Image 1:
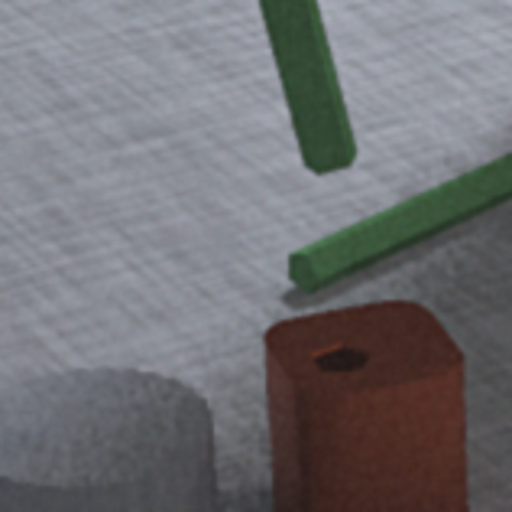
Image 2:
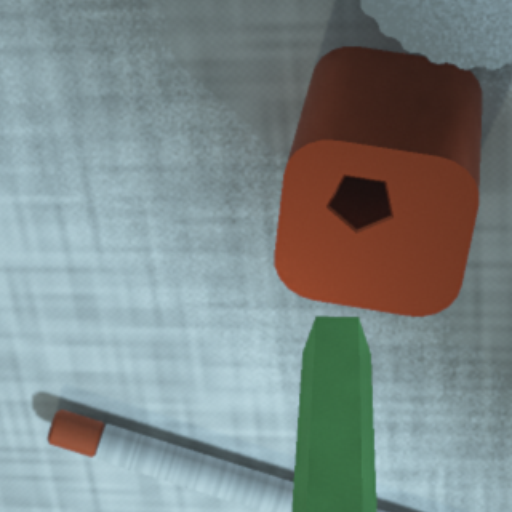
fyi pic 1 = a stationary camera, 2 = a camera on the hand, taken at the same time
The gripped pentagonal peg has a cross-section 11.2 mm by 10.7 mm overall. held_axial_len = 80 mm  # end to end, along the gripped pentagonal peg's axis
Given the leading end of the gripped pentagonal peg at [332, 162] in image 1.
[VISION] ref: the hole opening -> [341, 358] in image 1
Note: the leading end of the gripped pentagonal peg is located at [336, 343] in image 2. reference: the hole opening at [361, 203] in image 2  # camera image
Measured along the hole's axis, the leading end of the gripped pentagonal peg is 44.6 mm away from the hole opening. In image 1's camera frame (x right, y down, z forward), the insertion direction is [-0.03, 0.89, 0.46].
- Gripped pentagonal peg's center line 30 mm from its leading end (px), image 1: [294, 26]
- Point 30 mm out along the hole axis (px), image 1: [334, 228]
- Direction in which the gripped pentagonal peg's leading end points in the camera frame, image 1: [0.17, 0.87, 0.46]
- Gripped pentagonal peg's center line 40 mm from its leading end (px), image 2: [334, 476]
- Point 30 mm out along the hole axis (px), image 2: [345, 291]
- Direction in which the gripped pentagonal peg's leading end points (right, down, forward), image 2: [0.04, -0.38, 0.92]
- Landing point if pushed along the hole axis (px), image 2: [361, 204]
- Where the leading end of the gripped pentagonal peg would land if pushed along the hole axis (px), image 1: [342, 358]
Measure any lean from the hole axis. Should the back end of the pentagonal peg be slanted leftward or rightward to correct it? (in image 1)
It should be slanted rightward.
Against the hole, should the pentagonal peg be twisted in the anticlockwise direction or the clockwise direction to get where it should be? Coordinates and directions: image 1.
clockwise
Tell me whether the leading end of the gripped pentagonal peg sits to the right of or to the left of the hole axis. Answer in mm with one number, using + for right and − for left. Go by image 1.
0.1
